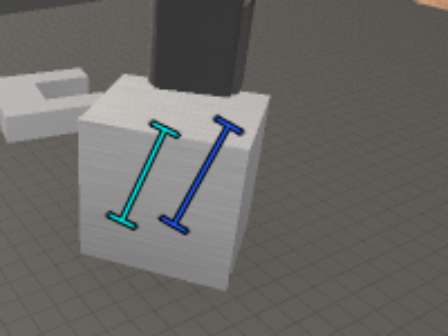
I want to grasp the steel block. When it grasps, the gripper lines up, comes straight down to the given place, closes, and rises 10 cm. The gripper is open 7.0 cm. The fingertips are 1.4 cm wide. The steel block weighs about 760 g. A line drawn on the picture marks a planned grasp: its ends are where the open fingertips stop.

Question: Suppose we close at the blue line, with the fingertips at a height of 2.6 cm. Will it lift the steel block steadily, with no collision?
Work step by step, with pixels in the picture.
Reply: Open fingertips: (173, 224) and (228, 125)
Way in: clear.
The fingers overlap it by 2.4 cm from their tips.
Width at the pads: 3.9 cm
Once gripped, the pads press on it head-on.
Weight: about 760 g
Center of mass: (172, 176), 0.9 cm horizontally from the middle of where it's gripped
The pads can hold that.
Answer: Yes.
